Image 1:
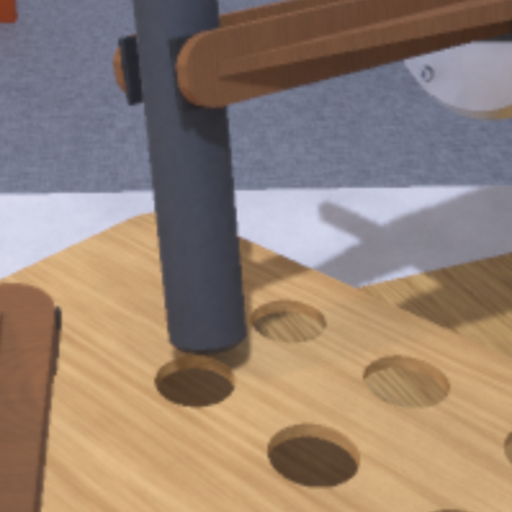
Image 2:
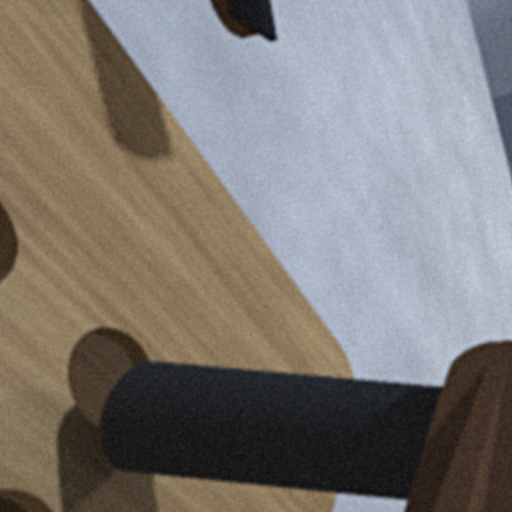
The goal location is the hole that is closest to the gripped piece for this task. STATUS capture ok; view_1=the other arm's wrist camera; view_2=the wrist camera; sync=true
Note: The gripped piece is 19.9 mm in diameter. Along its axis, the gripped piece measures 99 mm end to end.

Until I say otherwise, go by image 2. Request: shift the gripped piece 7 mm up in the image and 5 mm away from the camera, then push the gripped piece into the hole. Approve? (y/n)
No. Swing the gripped piece's tail end 20° up in the image and 3° toward the camera, pivoting on its leading end. Then make that move, and slide it straight in.
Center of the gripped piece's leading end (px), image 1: (208, 344)
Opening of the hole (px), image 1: (195, 380)
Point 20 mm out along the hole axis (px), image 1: (194, 315)
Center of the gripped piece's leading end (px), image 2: (132, 414)
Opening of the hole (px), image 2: (114, 378)
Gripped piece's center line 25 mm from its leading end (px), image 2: (263, 427)
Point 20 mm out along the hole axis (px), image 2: (208, 352)
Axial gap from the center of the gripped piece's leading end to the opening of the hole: 5 mm
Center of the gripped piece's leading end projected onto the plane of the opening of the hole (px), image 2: (106, 421)
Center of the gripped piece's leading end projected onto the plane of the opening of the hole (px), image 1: (208, 361)

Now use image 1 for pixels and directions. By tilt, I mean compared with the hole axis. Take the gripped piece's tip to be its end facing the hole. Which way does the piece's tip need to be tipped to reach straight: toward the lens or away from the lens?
Away from the lens, by 19°.

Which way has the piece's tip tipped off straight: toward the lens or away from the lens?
Toward the lens, by 19°.
